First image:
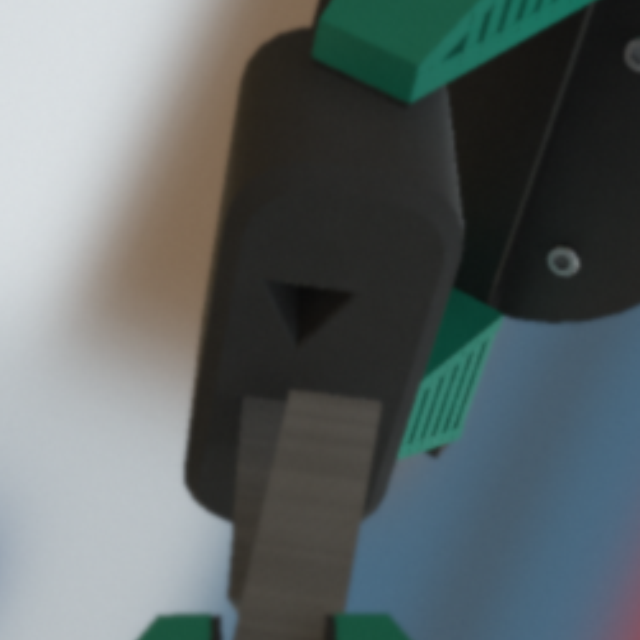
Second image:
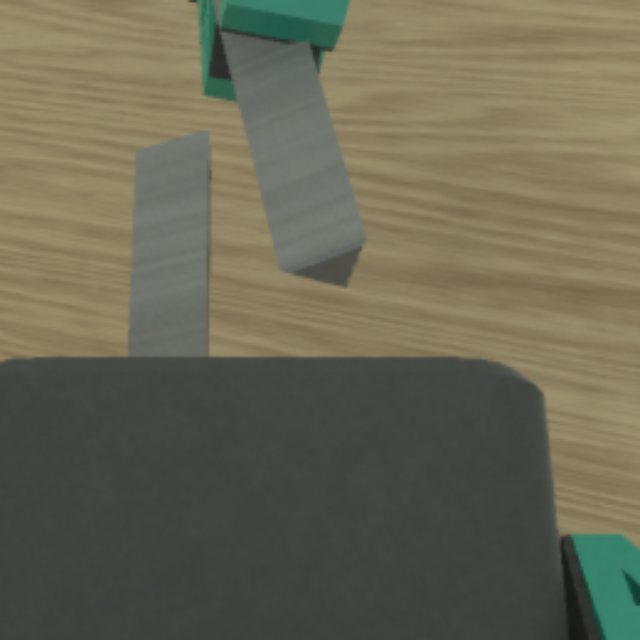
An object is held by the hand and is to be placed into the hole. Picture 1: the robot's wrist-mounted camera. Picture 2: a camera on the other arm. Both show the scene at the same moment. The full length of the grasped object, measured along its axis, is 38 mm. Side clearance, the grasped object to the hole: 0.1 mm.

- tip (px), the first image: [336, 408]
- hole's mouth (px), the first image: [304, 308]
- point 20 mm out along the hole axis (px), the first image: [300, 451]
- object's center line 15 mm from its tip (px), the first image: [308, 545]
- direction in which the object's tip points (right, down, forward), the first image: [0.18, -0.77, 0.61]
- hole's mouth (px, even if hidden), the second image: [353, 402]
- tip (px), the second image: [332, 269]
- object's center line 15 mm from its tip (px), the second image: [297, 143]
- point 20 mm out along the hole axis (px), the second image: [346, 208]
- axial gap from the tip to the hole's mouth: 11.9 mm
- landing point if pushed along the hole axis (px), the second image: [335, 390]
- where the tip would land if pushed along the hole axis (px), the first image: [336, 327]
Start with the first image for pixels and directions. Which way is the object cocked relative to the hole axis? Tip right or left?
right
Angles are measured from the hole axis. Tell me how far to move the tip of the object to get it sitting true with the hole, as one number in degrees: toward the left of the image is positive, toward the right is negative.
9°
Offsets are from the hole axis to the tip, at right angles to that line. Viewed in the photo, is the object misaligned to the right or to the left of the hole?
Right
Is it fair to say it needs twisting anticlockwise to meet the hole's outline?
No
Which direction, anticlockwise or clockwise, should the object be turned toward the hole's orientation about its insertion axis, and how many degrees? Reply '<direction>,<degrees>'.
clockwise,9
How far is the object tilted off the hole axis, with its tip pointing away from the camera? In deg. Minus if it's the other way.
-10
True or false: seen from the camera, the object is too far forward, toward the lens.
False
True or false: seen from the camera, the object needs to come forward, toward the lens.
True
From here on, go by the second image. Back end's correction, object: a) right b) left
a
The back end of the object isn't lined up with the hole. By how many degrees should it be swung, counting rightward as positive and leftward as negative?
+12°
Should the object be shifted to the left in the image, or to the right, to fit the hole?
It should be shifted to the right.
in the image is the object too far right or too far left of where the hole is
too far left
